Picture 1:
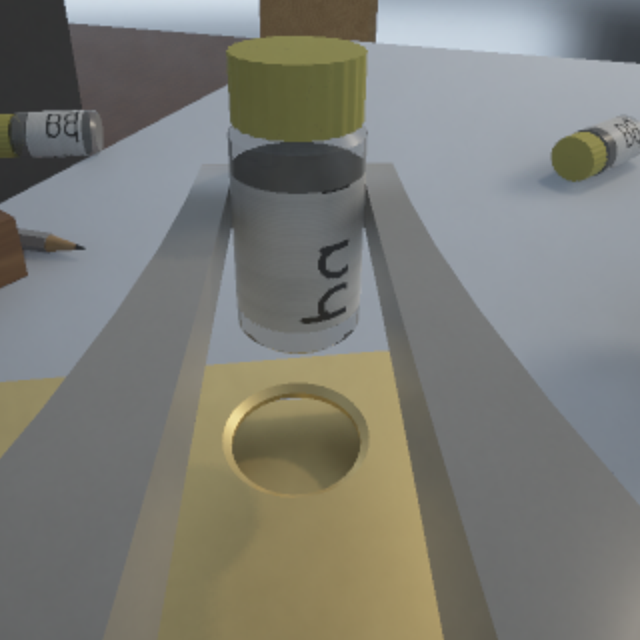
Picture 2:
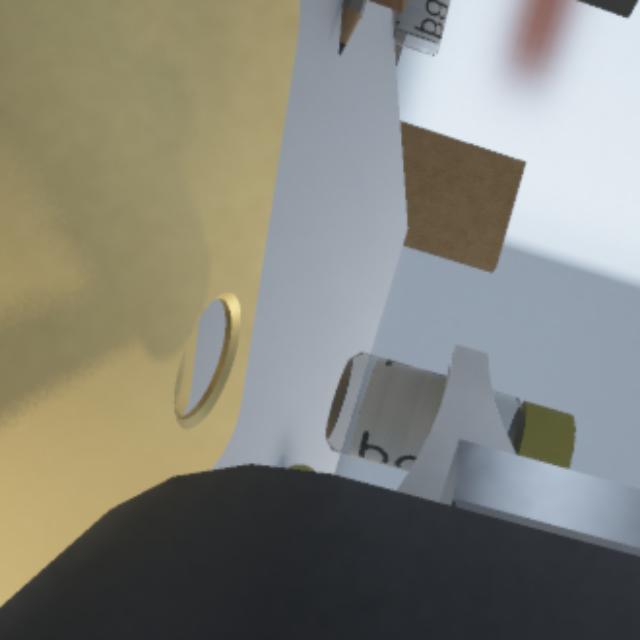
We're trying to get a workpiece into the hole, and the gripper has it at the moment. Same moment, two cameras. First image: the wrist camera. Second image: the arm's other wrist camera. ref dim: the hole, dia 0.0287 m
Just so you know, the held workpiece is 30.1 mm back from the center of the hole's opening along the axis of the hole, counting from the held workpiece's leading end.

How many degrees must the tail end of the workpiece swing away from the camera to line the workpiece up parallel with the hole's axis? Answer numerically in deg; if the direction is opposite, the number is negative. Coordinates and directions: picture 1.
0
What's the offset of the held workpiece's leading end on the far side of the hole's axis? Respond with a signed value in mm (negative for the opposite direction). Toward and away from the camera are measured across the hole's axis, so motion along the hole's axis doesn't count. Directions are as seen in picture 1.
1
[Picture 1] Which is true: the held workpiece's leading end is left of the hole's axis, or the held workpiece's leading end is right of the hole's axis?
right
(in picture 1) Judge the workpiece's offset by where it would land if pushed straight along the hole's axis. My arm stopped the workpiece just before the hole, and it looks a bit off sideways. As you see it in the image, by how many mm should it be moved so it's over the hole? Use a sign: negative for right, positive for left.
+1 mm
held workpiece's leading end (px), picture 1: (298, 321)
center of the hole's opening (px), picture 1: (296, 434)
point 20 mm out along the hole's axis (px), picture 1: (295, 363)
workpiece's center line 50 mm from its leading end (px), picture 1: (297, 75)
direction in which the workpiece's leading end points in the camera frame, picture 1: [-0.01, 0.90, 0.43]
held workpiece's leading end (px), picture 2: (339, 398)
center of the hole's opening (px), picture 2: (210, 360)
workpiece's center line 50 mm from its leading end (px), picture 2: (541, 454)
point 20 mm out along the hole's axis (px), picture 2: (296, 384)
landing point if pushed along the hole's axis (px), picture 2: (211, 362)
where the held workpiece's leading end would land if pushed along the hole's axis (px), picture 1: (299, 431)
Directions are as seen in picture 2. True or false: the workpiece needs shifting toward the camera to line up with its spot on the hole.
True
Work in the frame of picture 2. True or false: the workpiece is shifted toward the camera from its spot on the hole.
False
